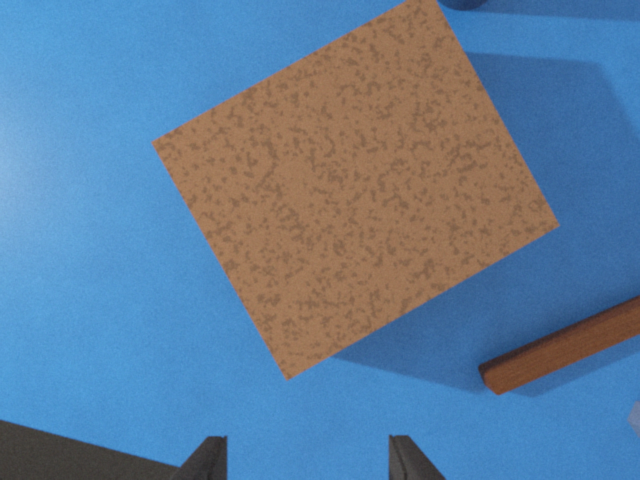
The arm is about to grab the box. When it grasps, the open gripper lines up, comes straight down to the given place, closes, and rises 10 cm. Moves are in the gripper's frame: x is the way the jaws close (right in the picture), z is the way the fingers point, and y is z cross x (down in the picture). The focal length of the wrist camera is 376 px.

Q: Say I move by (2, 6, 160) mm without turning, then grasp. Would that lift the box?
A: No.
